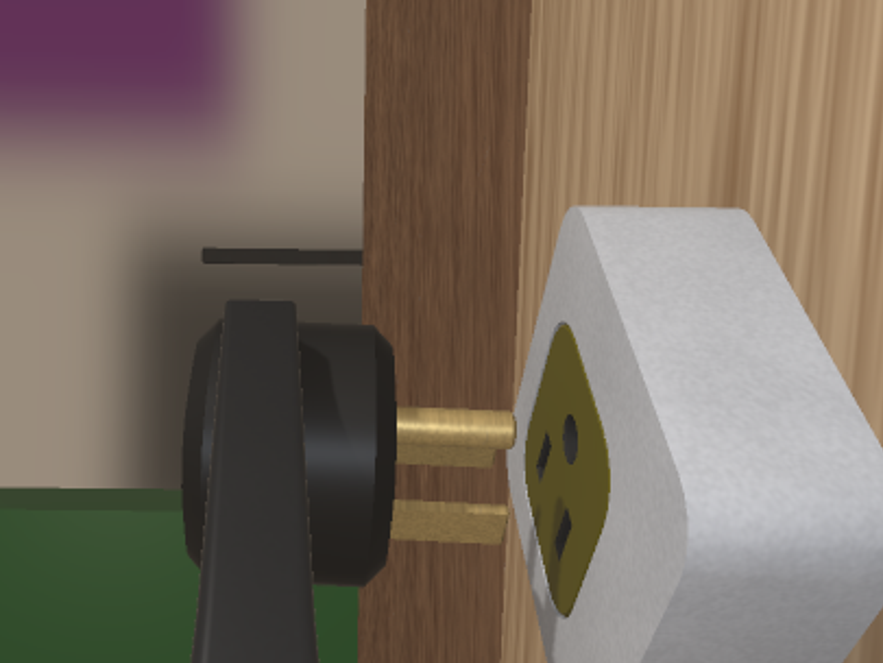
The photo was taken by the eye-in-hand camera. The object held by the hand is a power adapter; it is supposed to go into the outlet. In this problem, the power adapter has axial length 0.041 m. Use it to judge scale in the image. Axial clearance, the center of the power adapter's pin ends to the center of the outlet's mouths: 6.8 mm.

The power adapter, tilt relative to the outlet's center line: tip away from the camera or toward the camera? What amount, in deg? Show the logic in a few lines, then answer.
If it were straight, the power adapter would be seen about 77° from end-on
It's seen about 80° from end-on
Its tail end leans 80 - 77 = 3° away from the camera, so its tip points toward the camera
Answer: 3 degrees toward

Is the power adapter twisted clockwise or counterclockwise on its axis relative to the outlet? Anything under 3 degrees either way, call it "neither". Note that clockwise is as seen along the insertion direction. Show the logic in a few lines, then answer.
Across its tip, its midline runs from [501, 419] to [513, 505]
Matched to the outlet, that would run from [501, 419] to [513, 505]
So it's rolled about 0°
Answer: neither

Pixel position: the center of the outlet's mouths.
[560, 469]

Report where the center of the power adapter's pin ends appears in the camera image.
[506, 460]

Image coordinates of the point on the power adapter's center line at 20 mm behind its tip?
[352, 453]

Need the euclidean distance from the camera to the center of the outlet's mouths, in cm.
14.3 cm

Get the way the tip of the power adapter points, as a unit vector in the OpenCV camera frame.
[1.00, 0.04, -0.04]

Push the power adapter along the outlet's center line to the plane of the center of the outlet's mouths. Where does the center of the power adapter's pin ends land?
[559, 461]

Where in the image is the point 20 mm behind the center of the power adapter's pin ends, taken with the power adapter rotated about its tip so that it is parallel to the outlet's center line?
[352, 459]
